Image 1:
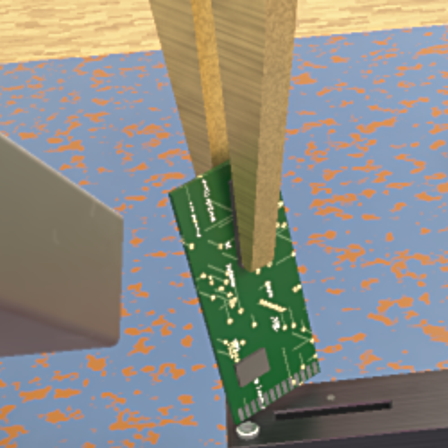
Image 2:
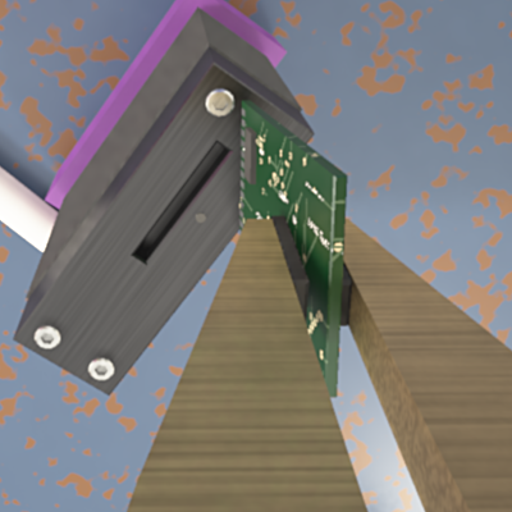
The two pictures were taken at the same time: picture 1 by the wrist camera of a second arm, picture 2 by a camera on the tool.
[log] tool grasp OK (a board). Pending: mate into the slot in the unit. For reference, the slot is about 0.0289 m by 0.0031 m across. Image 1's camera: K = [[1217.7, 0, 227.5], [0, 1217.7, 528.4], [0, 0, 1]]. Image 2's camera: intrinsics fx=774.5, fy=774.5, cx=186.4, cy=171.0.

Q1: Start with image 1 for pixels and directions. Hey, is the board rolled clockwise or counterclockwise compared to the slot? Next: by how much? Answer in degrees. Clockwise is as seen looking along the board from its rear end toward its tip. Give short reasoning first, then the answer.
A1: Across its tip, its midline runs from [235, 424] to [318, 371]
Matched to the slot, that would run from [224, 408] to [330, 386]
So it's rolled about 35° counterclockwise
Final answer: 35° counterclockwise
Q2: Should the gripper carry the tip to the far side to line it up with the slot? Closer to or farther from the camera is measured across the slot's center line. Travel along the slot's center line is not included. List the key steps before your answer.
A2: Image 1: tip at [277, 397], slot at [332, 410]
Image 2: tip at [244, 170], slot at [181, 204]
Let g be the gap along the axis, d the offset away from image 1's camera, and s the offset to the right in image 1
s ≈ -13.5 mm
In image 1 it looks 4.2 mm out along the axis: 0.81 g + 0.59 d + 0.02 s = 4.2
In image 2 it looks 12.6 mm across the axis (right is positive): 0.79 d - 0.62 s = 12.6
Solving: g = 1.6 mm, d = 5.4 mm
Final answer: No
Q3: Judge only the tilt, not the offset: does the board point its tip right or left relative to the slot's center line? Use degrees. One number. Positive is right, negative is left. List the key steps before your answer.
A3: Tip at [277, 397]
50 mm back along its center line: [233, 220]
If it were straight, that would be at [259, 216]
The difference has a component of 26.6 px left
At about 4.41 px/mm, that's 26.6 / 4.41 = 6.0 mm
Its rear end leans asin(6.0 / 50) = 7° that way, so its tip points right
Final answer: +7
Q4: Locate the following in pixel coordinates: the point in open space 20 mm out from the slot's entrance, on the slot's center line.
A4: [328, 342]
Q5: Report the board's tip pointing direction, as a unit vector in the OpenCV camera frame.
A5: [0.23, 0.74, 0.64]
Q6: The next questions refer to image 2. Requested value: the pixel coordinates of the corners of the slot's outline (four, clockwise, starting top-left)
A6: [217, 143], [230, 151], [146, 262], [133, 254]
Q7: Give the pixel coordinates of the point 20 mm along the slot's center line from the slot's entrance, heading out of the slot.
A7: [182, 244]
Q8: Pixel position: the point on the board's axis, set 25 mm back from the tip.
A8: [270, 203]
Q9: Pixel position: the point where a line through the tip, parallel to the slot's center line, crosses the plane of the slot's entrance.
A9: [244, 167]
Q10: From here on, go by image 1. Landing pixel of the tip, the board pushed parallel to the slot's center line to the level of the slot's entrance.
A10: [277, 402]
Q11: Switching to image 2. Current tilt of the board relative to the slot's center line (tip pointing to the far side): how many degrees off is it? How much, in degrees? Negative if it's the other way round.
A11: +5
